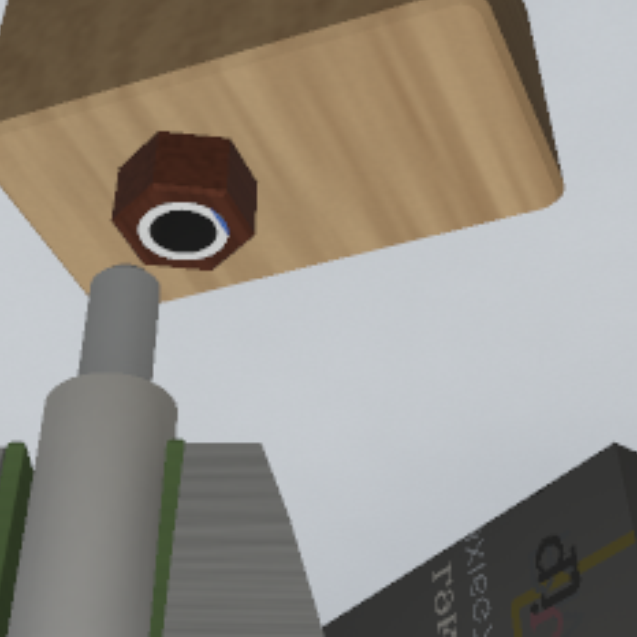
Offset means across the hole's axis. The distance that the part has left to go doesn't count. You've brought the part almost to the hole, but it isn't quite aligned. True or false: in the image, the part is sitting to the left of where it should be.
True
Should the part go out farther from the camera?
Yes
